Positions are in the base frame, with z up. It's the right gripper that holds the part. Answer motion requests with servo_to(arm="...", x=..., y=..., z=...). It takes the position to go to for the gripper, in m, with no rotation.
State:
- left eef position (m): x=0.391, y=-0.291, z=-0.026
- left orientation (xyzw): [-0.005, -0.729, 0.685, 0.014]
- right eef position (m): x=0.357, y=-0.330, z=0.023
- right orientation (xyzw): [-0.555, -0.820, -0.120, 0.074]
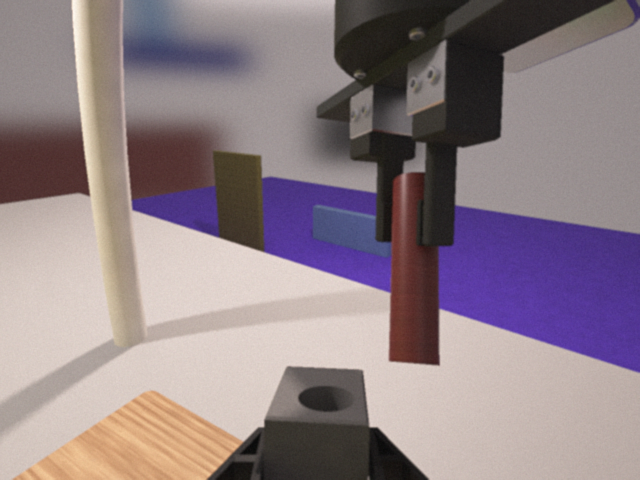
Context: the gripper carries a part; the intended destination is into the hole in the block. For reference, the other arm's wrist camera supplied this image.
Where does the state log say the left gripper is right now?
x=0.391, y=-0.291, z=-0.026

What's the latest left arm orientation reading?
[-0.005, -0.729, 0.685, 0.014]
